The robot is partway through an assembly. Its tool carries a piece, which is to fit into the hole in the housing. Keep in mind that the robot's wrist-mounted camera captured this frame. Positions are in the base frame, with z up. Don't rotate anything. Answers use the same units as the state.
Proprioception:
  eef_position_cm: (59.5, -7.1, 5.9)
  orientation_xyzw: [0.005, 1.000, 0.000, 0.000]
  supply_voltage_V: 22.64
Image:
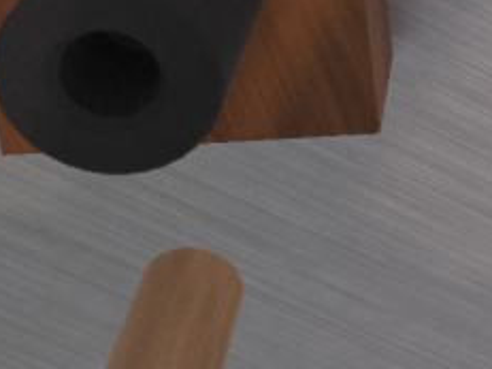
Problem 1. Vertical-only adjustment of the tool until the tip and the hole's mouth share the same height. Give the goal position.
(59.5, -7.1, 5.1)
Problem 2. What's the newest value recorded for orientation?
[0.005, 1.000, 0.000, 0.000]
